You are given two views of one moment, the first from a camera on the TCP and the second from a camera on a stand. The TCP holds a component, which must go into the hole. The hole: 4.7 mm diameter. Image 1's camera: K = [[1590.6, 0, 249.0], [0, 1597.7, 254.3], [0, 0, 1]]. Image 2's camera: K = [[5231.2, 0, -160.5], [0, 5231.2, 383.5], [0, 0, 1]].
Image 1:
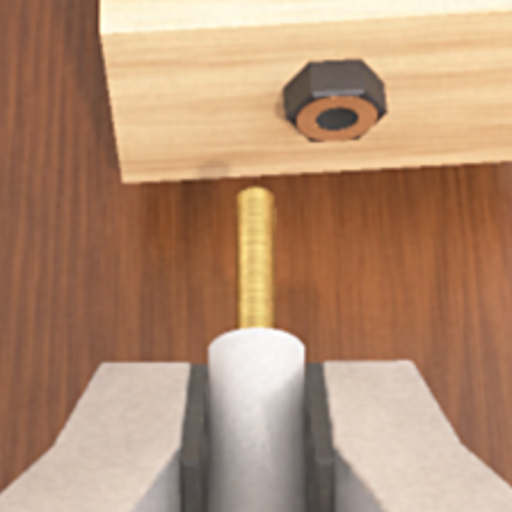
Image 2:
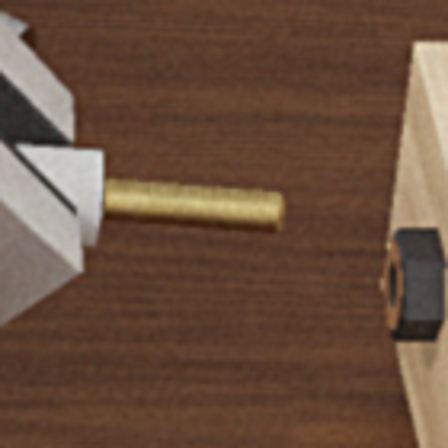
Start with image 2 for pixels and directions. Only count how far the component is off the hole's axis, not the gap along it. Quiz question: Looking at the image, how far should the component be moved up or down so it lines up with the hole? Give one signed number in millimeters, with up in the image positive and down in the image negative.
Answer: -6.8 mm
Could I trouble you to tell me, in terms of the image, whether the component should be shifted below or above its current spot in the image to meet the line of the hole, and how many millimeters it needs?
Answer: Below, 6.8 mm
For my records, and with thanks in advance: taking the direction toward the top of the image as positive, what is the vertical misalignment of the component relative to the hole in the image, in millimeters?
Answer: +6.8 mm
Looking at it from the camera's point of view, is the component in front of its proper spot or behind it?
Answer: behind
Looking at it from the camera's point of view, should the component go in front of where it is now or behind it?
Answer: front
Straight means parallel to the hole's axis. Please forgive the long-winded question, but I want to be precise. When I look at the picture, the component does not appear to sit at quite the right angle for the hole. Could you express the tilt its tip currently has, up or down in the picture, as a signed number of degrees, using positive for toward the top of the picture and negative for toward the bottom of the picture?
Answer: -4°
